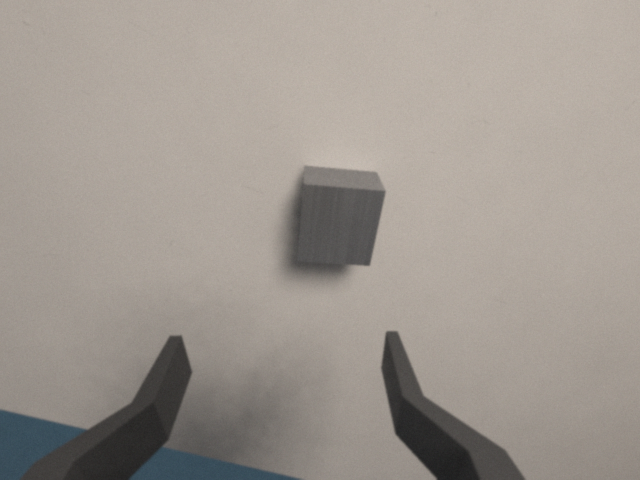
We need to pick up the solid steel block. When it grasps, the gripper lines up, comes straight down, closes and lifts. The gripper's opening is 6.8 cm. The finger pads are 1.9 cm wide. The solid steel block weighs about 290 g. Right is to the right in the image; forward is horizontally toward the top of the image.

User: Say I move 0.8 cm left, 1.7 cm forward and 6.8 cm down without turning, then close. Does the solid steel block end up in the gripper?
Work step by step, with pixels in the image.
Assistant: Open fingertips: (206, 220) and (344, 219)
Their height above the table: 1.5 cm
Way in: a finger hits the solid steel block at (354, 244).
Answer: No.

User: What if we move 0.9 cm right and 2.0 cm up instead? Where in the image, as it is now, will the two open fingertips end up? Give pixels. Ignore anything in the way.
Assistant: (196, 408) and (425, 402)

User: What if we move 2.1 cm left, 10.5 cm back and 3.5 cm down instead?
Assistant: (205, 430) and (320, 427)

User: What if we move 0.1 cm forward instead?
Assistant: (186, 352) and (383, 348)

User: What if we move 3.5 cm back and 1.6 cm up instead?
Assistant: (193, 455) and (382, 450)
